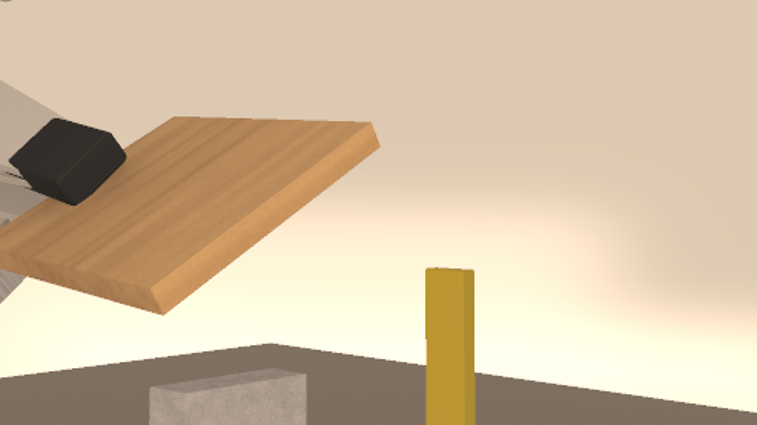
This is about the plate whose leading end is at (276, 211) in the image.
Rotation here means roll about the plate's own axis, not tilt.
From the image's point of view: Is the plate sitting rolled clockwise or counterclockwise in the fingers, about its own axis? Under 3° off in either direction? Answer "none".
clockwise

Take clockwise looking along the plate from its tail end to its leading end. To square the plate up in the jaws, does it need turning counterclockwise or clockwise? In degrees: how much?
clockwise, 13°

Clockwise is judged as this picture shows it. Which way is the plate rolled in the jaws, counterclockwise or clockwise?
clockwise

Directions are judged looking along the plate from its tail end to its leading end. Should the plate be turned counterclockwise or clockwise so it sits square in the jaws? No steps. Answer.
clockwise
